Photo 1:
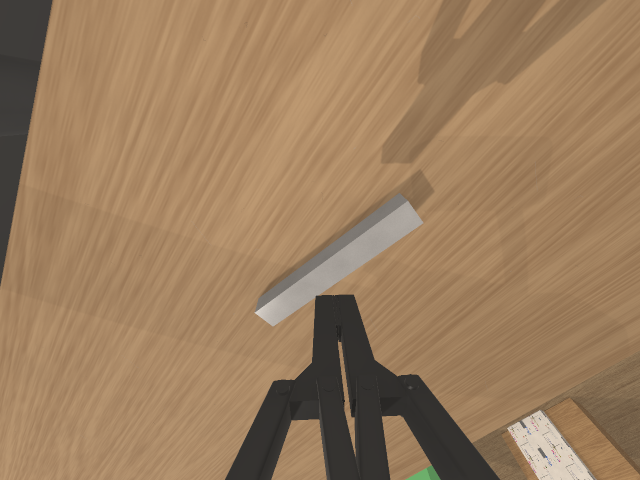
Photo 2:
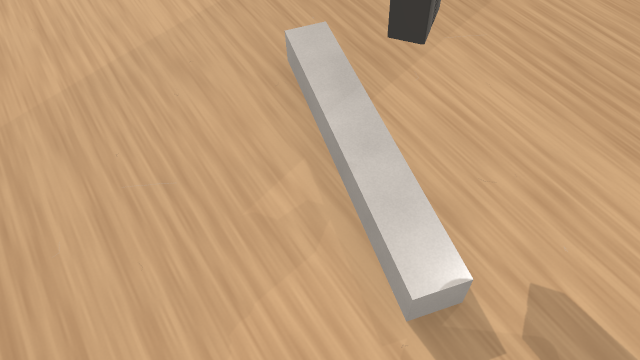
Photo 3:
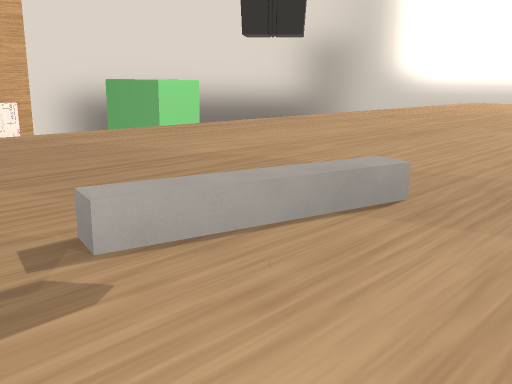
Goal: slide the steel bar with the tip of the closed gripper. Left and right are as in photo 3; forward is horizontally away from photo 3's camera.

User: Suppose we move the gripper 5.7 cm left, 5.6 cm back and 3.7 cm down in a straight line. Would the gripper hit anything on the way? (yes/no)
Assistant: no
